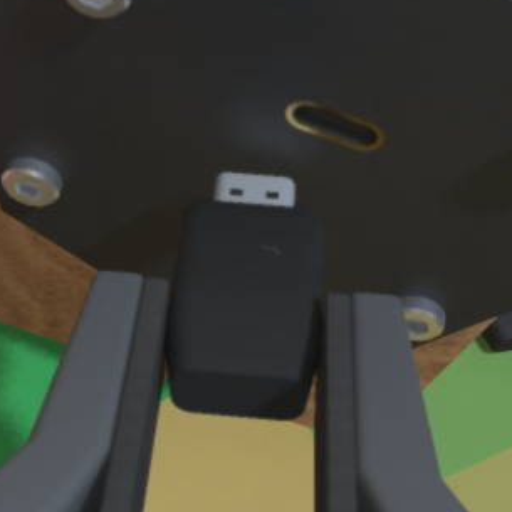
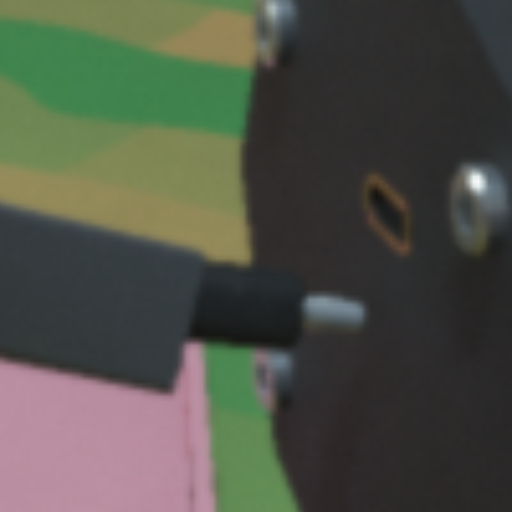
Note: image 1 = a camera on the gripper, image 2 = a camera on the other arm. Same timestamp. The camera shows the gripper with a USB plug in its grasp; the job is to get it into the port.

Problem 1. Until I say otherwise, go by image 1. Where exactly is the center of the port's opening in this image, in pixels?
(335, 125)

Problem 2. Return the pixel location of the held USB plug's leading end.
(255, 182)

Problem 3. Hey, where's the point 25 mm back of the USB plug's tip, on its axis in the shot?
(241, 359)

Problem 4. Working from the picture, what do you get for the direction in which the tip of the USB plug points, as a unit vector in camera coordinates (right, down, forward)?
[0.08, -0.60, 0.80]

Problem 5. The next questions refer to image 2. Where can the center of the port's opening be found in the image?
(388, 213)

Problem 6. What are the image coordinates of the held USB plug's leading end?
(343, 315)

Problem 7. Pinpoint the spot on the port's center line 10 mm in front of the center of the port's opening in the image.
(273, 228)

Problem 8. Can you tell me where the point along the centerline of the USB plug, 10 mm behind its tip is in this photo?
(238, 304)

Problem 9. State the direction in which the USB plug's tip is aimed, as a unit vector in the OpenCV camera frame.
[0.91, 0.02, 0.42]

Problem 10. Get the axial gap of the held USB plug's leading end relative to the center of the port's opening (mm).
2.0 mm

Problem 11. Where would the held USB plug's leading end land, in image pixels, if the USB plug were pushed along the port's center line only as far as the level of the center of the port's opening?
(365, 312)

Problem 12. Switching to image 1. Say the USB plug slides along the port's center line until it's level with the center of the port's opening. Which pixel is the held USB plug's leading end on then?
(258, 168)

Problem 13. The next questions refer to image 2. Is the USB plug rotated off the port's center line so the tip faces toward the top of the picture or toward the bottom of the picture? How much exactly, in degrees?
down, 12 degrees

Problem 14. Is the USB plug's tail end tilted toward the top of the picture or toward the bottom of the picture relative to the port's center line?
up

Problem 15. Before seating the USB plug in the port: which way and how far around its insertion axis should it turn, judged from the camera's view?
clockwise 17°

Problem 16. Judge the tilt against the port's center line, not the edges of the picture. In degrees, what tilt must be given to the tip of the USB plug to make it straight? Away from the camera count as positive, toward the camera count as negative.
-9°

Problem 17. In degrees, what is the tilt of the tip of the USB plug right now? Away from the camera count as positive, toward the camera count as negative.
+9°

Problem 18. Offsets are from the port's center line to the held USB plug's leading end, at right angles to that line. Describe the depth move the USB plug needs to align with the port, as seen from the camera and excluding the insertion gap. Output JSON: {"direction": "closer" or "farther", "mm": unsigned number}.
{"direction": "closer", "mm": 8.4}

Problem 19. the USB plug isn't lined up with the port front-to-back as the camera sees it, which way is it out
back, away from the camera

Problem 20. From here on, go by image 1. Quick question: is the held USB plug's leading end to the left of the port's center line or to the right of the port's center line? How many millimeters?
left, 6.7 mm

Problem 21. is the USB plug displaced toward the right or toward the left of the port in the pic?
toward the left

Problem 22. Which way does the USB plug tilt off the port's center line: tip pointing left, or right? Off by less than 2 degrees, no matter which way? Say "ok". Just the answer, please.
left
